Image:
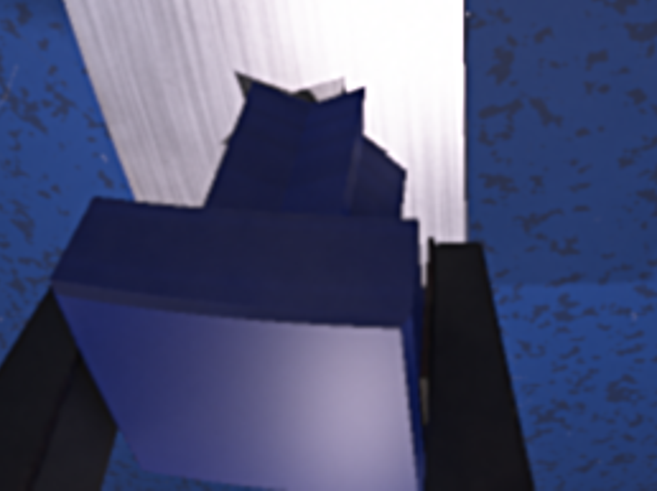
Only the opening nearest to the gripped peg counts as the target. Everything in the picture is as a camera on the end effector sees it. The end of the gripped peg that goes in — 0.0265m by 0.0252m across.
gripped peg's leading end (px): (316, 145)
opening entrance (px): (299, 129)
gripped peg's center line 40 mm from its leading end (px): (263, 359)
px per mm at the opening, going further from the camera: 4.4
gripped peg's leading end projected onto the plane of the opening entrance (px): (321, 121)
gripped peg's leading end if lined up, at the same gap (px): (293, 153)
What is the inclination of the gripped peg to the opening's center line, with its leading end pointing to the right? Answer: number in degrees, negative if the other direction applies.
2
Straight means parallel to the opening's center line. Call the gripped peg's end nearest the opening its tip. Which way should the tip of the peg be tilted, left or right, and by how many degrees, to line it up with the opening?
Left, 2 degrees
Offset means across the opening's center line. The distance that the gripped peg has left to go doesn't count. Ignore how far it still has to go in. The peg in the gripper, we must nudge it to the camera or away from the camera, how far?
Away from the camera, 3.0 mm.
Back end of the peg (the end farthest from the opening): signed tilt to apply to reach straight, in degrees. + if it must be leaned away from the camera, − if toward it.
8°
